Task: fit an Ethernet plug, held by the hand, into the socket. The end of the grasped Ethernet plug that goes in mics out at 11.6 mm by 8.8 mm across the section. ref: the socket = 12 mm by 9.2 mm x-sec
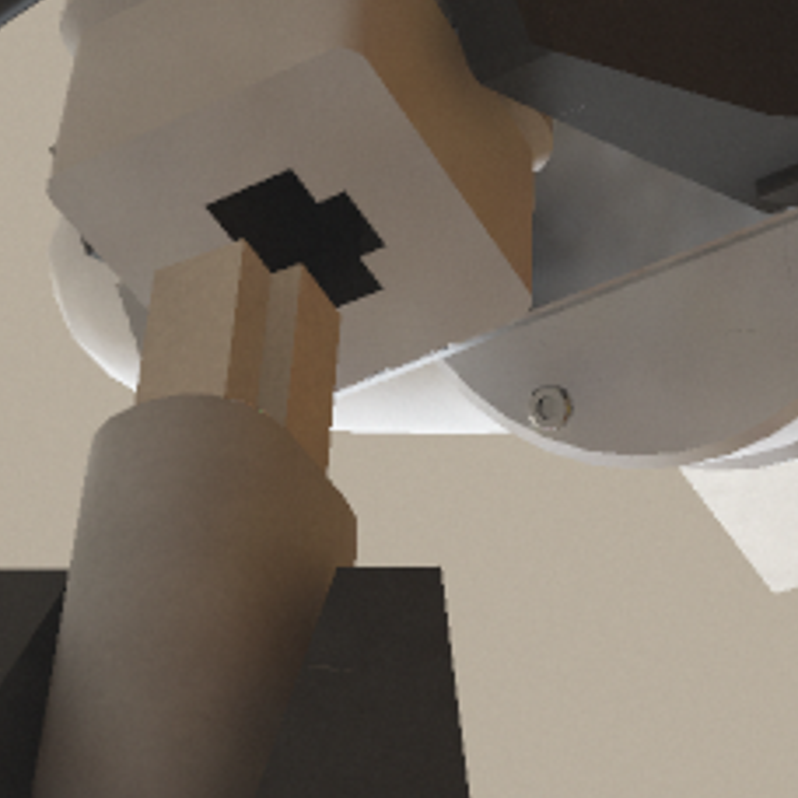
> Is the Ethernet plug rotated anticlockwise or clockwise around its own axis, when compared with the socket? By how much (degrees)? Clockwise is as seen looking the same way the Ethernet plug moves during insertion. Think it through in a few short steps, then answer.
Across its tip, its midline runs from (190, 332) to (307, 291)
Matched to the socket, that would run from (192, 334) to (305, 290)
So it's rolled about 2° clockwise
So: clockwise, 2°
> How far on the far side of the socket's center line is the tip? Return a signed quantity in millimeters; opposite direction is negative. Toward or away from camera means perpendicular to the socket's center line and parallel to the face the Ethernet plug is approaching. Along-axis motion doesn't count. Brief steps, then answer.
Tip at (248, 312), socket at (295, 248)
Gap along the axis ≈ 11.2 mm
Pushed straight in, it lands at (262, 199)
Its miss has a component of 43.1 px nearer to the camera
Scale that way ≈ 11.24 px/mm
Offset = 43.1 / 11.24 = 3.8 mm
So: -3.8
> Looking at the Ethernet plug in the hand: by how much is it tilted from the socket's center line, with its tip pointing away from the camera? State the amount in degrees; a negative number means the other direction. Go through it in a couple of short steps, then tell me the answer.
Tip at (248, 312)
30 mm back along its center line: (203, 689)
If it were straight, that would be at (203, 675)
The difference has a component of 13.8 px further from the camera
At about 10.69 px/mm, that's 13.8 / 10.69 = 1.3 mm
Its rear end leans asin(1.3 / 30) = 2° that way, so its tip points nearer to the camera
So: -2
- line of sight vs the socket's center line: 41°
